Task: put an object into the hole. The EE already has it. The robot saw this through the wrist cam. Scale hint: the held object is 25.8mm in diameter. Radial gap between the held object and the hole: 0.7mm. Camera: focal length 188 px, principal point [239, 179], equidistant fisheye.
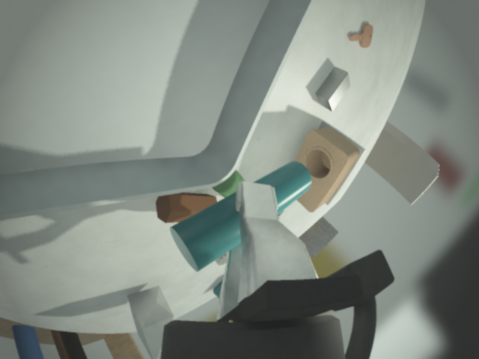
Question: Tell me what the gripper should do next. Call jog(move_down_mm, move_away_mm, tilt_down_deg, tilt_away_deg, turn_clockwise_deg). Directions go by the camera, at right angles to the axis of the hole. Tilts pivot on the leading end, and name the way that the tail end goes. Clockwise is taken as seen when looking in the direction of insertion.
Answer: jog(-2.9, 2.6, -7, 0, 0)

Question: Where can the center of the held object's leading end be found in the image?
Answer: [296, 177]

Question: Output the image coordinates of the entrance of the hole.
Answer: [317, 164]

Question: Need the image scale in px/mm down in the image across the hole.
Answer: 1.1

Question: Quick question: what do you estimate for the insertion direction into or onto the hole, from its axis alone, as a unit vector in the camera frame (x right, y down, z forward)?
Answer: [0.79, -0.27, 0.55]

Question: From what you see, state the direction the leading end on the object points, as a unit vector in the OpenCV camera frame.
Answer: [0.74, -0.37, 0.56]

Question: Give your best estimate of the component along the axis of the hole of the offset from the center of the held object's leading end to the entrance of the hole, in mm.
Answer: 38.8 mm

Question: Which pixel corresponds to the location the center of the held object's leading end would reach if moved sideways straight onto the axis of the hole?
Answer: [293, 174]

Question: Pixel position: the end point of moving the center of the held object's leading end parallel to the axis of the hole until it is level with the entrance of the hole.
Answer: [321, 166]

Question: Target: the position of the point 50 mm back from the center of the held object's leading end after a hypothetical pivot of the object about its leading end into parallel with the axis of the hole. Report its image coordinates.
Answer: [246, 199]
